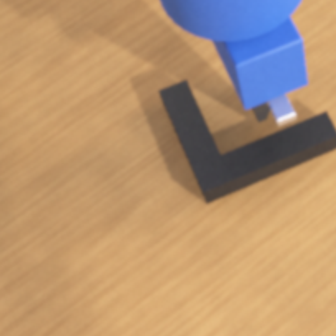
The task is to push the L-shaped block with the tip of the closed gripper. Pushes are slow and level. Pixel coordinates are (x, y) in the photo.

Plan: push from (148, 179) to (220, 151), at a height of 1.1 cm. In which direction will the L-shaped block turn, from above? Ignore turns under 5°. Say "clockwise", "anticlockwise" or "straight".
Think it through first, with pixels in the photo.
In the photo, it goes mostly right.
The center of mass is at (236, 145).
The push's line passes through the center of mass.
Pushing right, through the center of mass, slides it with almost no turn.
Answer: straight
